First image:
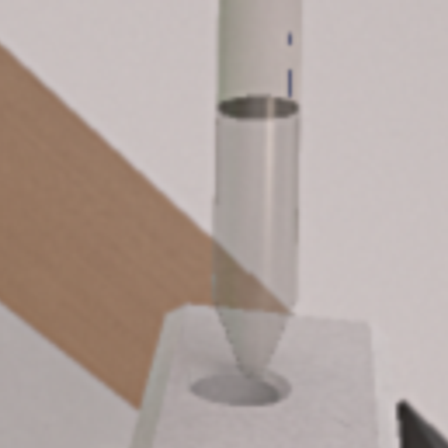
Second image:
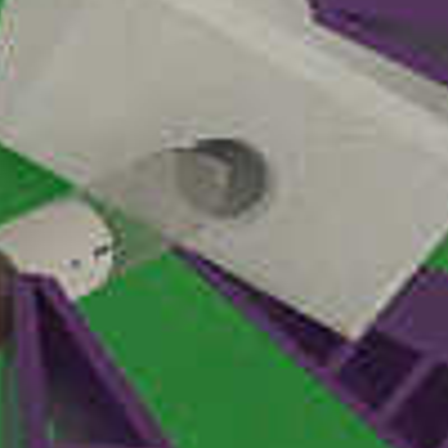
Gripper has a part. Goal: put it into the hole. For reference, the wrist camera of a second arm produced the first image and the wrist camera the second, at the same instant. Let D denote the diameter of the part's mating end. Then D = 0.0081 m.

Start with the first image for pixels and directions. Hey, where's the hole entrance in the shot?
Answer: (236, 384)
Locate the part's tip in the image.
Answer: (252, 375)
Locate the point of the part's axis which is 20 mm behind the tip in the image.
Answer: (256, 170)
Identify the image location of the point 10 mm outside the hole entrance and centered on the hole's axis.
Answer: (247, 285)
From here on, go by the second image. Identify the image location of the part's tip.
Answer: (219, 170)
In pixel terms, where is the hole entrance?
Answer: (220, 183)
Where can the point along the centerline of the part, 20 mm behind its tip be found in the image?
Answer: (108, 227)
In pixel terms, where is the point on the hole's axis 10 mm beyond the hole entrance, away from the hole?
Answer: (218, 236)
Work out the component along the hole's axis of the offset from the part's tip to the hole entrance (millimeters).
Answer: 1
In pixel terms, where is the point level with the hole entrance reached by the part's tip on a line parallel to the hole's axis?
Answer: (219, 167)
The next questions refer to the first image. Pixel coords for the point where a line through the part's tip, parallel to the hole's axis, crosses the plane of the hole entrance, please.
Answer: (252, 381)
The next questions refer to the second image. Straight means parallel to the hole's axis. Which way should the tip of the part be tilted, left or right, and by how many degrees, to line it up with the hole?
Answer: Left, 27 degrees
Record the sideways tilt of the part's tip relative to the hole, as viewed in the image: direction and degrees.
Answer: Right, 27°
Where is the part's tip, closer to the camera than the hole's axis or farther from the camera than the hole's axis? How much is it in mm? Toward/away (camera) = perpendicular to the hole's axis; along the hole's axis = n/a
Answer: 2 mm closer
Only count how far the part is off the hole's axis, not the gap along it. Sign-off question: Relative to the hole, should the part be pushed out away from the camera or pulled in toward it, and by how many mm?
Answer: Out away from the camera, 2 mm
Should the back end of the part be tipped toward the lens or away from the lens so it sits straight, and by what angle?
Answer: Away from the lens, 12°
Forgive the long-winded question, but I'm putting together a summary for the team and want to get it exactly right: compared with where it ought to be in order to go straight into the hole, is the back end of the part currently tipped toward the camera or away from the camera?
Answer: Toward
